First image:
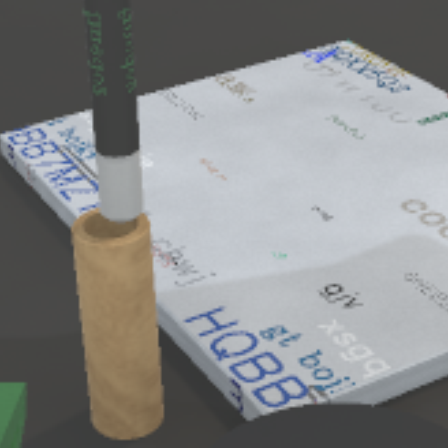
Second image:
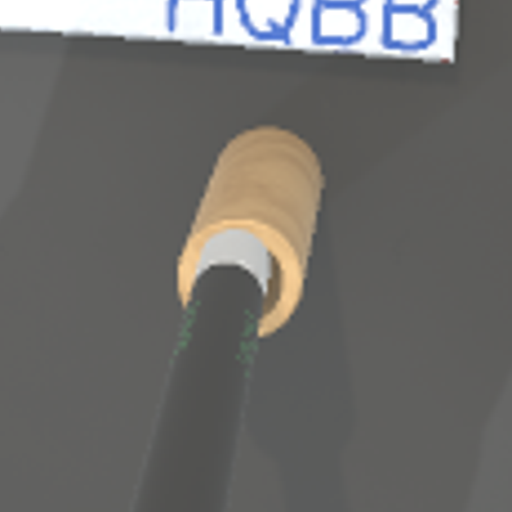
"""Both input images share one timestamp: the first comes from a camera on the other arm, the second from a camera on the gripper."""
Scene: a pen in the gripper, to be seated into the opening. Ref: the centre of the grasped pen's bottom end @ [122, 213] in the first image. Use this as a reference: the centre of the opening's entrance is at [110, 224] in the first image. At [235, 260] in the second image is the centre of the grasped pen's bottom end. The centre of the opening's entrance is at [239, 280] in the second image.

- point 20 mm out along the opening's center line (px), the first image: [101, 124]
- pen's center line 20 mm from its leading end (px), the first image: [115, 115]
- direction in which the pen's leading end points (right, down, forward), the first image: [0.05, 0.87, 0.49]
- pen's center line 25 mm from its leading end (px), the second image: [219, 331]
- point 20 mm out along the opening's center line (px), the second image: [223, 337]
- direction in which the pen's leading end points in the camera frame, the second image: [0.00, -0.25, 0.97]
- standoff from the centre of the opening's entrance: 1.1 mm
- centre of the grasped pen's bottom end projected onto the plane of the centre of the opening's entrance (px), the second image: [236, 257]
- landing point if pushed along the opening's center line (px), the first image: [122, 219]
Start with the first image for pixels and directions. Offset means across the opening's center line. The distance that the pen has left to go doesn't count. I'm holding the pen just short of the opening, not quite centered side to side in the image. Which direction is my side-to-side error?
Rightward.
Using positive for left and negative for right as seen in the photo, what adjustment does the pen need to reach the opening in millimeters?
+2.3 mm
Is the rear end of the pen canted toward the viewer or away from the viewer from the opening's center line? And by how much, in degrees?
1.1° toward
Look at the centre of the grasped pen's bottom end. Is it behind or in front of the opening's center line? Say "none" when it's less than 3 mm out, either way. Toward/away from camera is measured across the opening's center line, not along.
none
